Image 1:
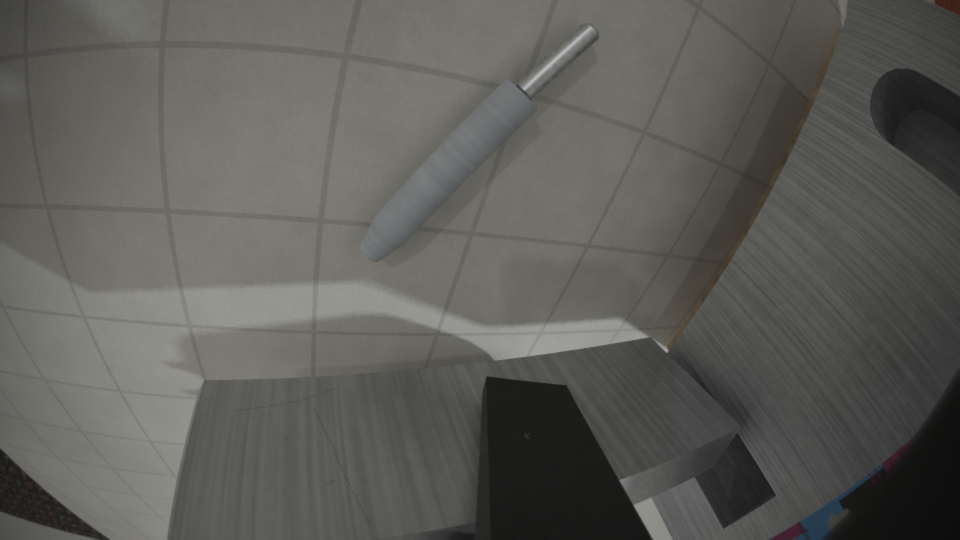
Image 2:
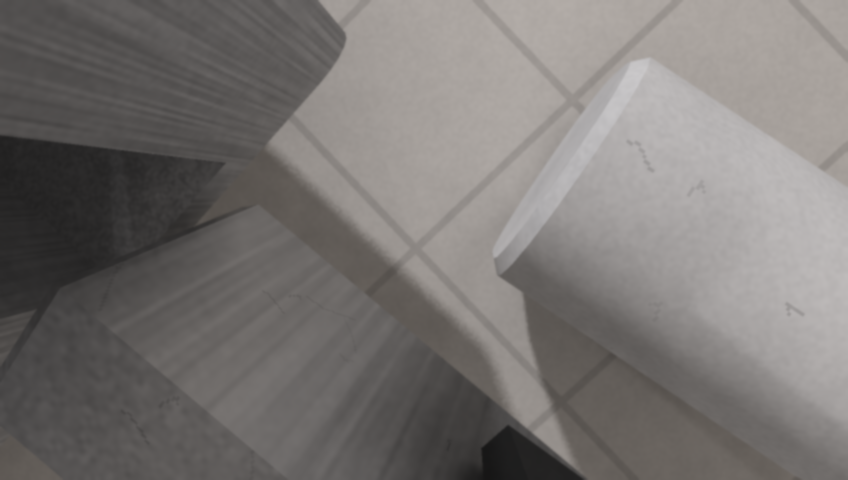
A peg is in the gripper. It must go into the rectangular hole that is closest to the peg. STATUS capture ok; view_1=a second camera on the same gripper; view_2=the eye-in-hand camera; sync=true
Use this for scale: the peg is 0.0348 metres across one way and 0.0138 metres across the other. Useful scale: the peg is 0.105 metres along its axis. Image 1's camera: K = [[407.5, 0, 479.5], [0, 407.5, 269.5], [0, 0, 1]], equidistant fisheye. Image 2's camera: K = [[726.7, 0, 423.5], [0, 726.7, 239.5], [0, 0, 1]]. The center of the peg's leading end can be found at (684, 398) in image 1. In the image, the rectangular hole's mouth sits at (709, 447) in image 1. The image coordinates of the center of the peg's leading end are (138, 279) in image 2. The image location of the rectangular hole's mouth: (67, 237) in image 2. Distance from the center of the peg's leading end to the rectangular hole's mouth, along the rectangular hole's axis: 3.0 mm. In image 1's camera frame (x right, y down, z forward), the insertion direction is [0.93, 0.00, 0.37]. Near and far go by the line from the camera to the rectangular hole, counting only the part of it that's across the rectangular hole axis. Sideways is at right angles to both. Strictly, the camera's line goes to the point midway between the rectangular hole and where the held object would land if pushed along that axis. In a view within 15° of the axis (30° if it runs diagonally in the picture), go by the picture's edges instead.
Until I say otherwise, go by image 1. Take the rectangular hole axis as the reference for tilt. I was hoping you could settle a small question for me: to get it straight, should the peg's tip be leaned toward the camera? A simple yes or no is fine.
No
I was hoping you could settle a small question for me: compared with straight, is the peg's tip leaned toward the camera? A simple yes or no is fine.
Yes
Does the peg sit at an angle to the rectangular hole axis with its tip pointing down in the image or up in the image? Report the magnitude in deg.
0.9° up
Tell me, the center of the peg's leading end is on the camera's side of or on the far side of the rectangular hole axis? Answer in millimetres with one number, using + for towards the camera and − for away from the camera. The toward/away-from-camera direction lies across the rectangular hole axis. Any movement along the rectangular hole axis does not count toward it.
-0.5
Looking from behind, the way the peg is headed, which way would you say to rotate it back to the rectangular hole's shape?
Clockwise.
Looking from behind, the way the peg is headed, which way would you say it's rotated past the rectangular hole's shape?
Counterclockwise.
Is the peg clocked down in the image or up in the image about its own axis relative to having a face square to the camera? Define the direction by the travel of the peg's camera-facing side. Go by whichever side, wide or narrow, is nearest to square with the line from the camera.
Up
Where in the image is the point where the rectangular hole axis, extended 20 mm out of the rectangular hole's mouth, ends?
(653, 471)
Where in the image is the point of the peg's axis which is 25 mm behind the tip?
(605, 423)
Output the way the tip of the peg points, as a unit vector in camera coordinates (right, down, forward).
[0.94, -0.04, 0.33]
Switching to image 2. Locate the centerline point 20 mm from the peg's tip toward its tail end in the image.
(291, 407)
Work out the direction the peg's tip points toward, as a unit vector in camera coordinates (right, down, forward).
[-0.77, -0.64, 0.02]
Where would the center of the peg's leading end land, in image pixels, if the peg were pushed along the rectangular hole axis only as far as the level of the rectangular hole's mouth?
(116, 259)
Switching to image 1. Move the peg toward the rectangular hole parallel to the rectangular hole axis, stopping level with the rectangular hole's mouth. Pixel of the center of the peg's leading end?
(692, 396)
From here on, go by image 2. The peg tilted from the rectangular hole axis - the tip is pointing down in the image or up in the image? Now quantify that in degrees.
2.9° down
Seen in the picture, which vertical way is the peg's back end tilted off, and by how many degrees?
Up, 2.9°
